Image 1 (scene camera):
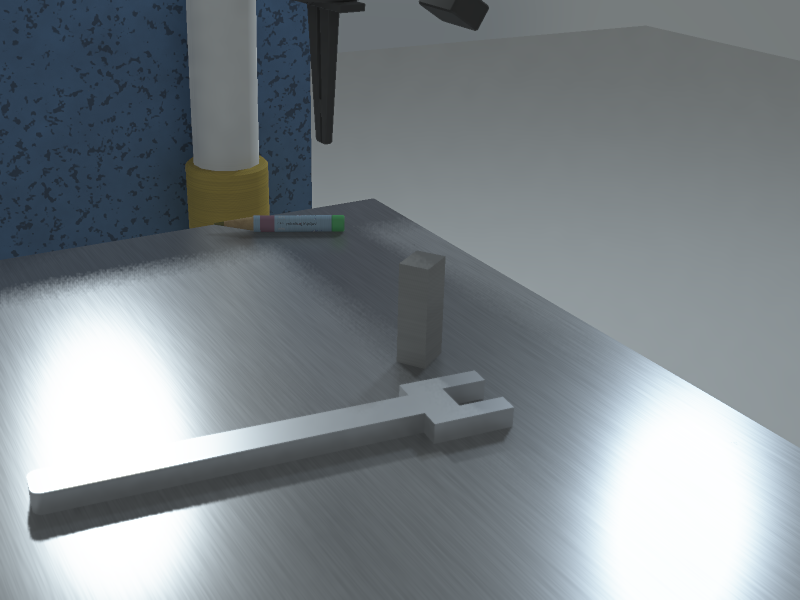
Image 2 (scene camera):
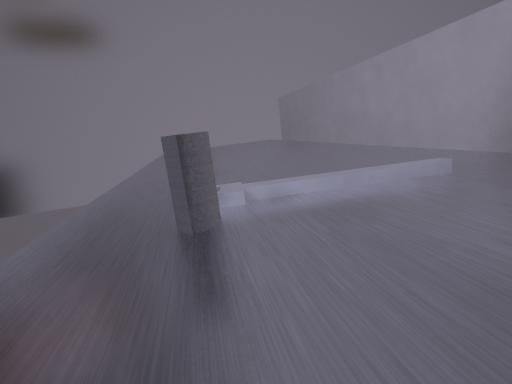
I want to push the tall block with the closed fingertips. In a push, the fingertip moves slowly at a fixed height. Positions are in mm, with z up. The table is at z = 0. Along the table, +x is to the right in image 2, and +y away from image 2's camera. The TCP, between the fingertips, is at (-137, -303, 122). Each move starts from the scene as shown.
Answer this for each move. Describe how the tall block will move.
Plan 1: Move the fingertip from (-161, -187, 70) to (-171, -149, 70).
It starts to tip over.
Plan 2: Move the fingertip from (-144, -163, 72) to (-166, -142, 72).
It starts to tip over.
